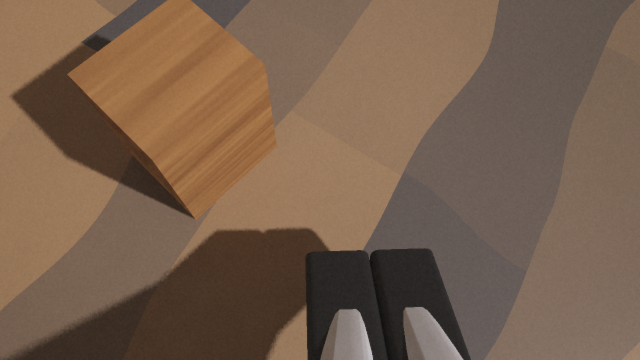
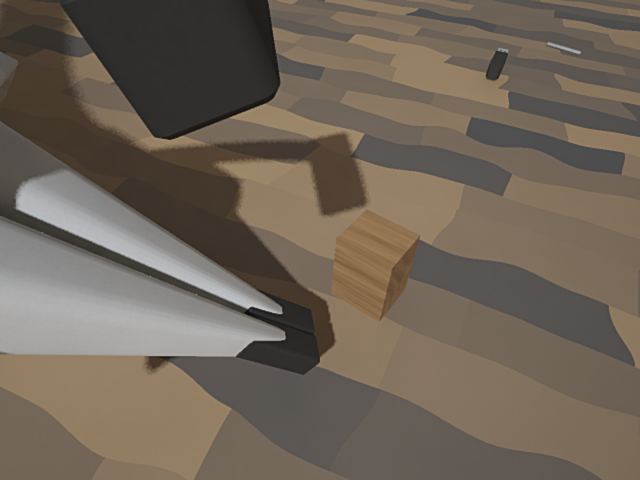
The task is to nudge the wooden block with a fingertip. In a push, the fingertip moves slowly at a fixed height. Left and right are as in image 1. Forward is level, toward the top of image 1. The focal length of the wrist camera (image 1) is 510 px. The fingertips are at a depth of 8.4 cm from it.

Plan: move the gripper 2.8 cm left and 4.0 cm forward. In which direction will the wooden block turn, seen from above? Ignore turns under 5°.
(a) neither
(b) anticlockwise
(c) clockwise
b

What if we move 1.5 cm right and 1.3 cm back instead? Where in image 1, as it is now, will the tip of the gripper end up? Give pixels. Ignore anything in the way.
(465, 350)

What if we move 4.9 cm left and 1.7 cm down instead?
(107, 286)

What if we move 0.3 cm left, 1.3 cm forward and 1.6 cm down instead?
(344, 221)

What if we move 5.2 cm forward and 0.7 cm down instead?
(356, 35)
